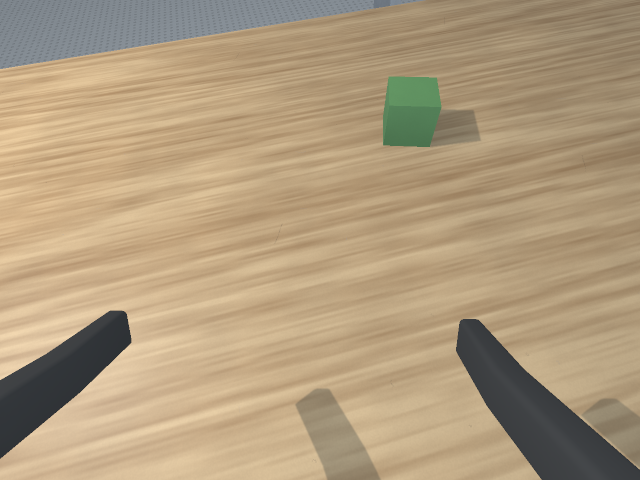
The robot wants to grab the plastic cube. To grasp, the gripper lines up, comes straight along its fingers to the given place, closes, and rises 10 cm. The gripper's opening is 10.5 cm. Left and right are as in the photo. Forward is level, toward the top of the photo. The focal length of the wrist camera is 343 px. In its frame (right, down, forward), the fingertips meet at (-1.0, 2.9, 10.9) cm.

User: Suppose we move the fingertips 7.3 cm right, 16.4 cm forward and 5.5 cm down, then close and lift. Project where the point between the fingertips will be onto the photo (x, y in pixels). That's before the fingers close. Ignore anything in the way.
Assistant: (411, 129)

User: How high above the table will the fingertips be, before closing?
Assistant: 1.0 cm

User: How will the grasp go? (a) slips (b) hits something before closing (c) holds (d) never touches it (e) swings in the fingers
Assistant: c
